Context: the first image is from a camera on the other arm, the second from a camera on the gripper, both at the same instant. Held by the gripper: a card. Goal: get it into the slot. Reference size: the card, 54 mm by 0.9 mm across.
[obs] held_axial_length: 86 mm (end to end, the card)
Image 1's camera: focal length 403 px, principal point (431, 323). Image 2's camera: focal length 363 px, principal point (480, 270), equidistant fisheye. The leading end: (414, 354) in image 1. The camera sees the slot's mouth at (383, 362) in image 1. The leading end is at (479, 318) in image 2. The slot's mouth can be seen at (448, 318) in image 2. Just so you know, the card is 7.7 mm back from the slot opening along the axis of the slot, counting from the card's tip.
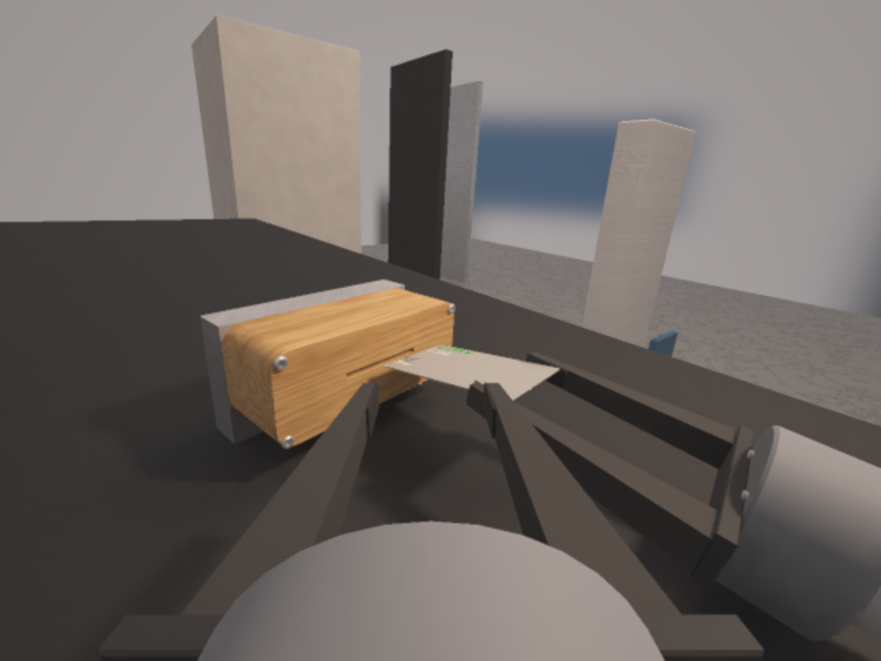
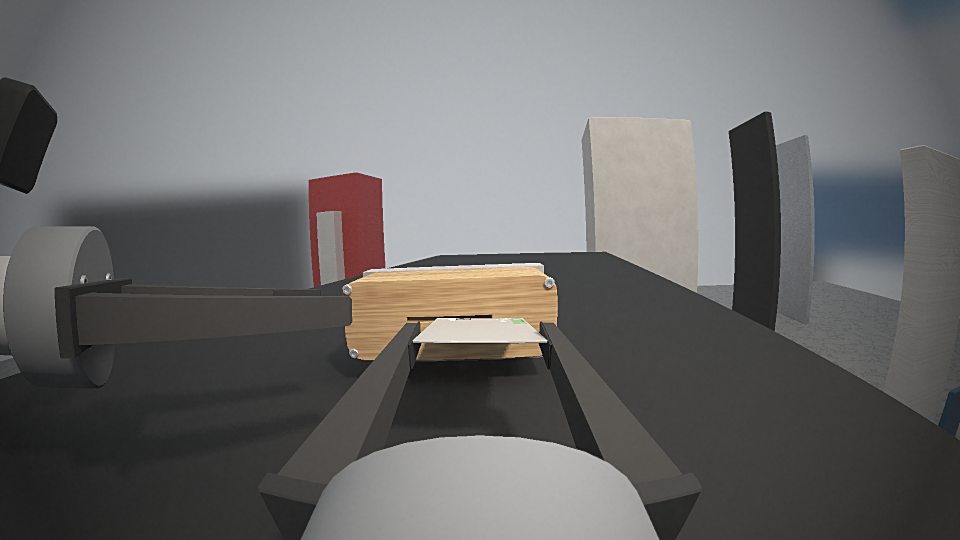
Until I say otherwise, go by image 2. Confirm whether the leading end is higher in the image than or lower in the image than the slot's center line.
higher
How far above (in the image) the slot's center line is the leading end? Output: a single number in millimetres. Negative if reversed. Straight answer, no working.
1.9
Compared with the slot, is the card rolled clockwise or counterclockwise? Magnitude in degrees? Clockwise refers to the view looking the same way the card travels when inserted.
clockwise, 2°
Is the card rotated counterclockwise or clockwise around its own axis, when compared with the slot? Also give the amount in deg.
clockwise, 2°
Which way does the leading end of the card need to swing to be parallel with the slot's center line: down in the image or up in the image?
up
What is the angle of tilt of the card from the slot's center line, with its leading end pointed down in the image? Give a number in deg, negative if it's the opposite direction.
8
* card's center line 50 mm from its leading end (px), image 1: (478, 370)
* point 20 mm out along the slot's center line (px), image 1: (406, 372)
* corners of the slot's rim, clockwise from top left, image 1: (346, 374), (413, 347), (413, 352), (346, 379)
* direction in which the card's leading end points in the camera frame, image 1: [-0.76, -0.12, 0.64]
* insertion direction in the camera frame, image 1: [-0.76, -0.25, 0.60]
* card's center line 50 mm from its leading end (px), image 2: (479, 329)
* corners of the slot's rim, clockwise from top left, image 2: (406, 317), (491, 315), (491, 319), (406, 322)
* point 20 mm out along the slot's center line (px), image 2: (446, 326)
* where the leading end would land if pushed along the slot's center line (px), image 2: (479, 316)
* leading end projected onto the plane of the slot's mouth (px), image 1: (405, 351)
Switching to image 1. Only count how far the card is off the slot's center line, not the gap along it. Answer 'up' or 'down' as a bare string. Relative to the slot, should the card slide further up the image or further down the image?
down
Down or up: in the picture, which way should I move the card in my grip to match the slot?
down
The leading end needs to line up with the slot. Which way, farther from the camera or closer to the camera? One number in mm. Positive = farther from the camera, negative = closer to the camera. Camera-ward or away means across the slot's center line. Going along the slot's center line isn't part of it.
-16.5
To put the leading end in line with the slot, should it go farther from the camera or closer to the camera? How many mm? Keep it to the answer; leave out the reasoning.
closer, 16.5 mm
